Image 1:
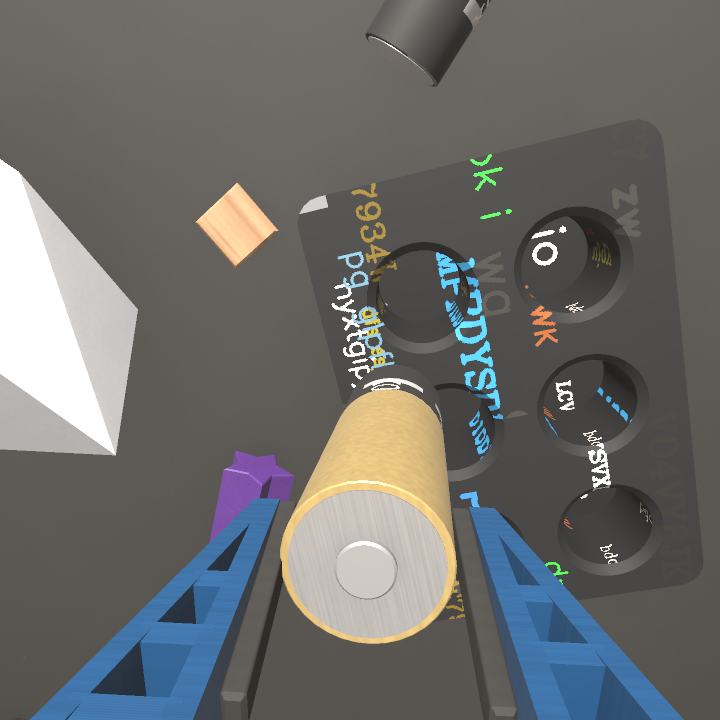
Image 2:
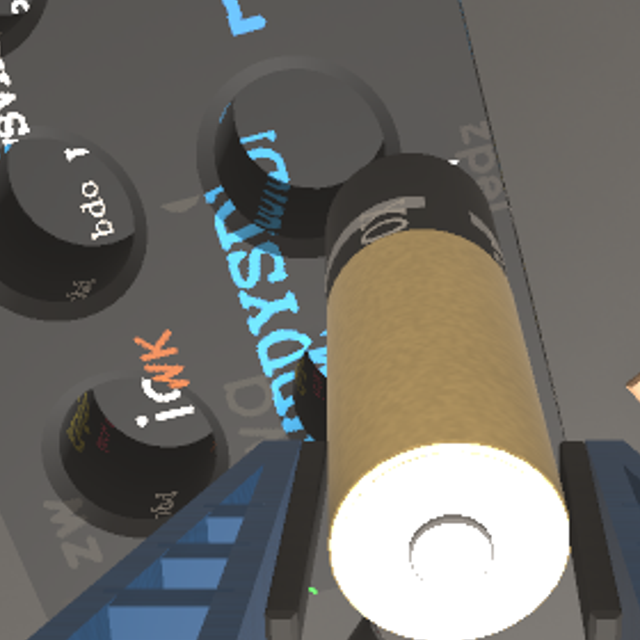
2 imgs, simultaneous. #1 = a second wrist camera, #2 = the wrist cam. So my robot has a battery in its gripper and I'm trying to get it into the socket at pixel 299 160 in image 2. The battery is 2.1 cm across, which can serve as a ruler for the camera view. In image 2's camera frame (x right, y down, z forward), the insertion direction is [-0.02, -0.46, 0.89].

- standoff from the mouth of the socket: 5.4 mm
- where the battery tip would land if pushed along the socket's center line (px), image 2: (409, 220)
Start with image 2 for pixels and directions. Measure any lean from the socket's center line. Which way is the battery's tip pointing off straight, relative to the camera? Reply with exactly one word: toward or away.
toward
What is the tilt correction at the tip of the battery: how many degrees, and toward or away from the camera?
5° away from the camera
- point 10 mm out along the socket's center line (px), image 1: (454, 450)
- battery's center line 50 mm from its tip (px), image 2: (435, 432)
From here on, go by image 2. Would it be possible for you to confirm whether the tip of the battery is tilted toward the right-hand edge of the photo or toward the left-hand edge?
It is tilted toward the left-hand edge.
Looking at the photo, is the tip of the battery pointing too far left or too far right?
It's pointing too far left.
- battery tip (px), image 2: (409, 232)
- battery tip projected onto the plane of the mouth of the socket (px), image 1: (394, 400)
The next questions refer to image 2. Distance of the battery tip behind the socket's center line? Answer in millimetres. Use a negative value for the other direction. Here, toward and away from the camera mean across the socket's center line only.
5.9
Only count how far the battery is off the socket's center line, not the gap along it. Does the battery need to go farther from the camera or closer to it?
Closer to the camera, by 5.9 mm.
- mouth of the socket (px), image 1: (450, 433)
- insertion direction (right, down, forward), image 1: [0.07, -0.27, 0.96]
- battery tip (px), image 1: (394, 408)
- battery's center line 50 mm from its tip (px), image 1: (379, 496)
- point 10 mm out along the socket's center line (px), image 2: (293, 182)
